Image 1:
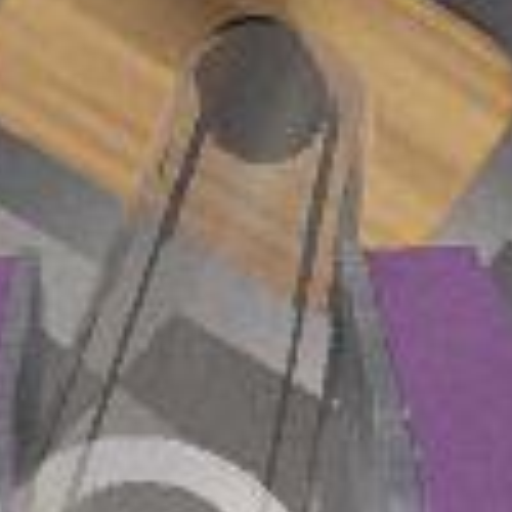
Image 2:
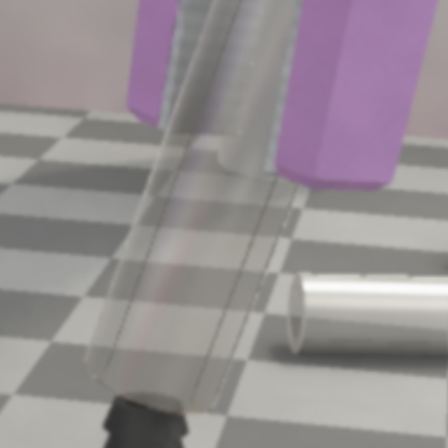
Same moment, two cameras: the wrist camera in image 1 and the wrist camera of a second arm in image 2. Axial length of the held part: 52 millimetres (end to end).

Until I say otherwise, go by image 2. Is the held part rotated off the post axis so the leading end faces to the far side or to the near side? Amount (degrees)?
Far side, 4°

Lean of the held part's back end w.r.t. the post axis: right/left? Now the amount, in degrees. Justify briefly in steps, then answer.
Leading end at [149, 383]
30 mm back along its center line: [243, 130]
If it were straight, that would be at [166, 111]
The difference has a component of 77.9 px right
At about 9.53 px/mm, that's 77.9 / 9.53 = 8.2 mm
Its back end leans asin(8.2 / 30) = 16° that way, so its leading end points left
So: Right, 16°

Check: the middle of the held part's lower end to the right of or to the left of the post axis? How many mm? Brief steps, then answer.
Leading end at [149, 383], post at [147, 401]
Gap along the axis ≈ 2.1 mm
Pushed straight on, it lands at [147, 402]
Its miss has a component of 0.4 px right
Scale that way ≈ 9.06 px/mm
Offset = 0.4 / 9.06 = 0.0 mm
So: 0.0 mm

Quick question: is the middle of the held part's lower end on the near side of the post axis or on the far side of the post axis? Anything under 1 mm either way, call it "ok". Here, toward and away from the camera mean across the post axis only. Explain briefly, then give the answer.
Image 2: leading end at [149, 383], post at [147, 401]
Image 1: leading end at [270, 118], post at [270, 112]
Let g be the gap along the axis, d the offset away from image 2's camera, and s the offset to the right in image 2
s ≈ 0.0 mm
In image 2 it looks 2.0 mm out along the axis: 0.96 g + 0.28 d = 2.0
In image 1 it looks 0.4 mm out along the axis: 0.26 g + 0.82 d + 0.52 s = 0.4
Solving: g = 2.1 mm, d = -0.2 mm
So: ok
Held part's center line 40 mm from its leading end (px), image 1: [189, 424]
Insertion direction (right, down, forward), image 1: [-0.07, -0.36, 0.93]
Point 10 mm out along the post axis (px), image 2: [153, 314]
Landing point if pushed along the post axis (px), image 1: [267, 111]
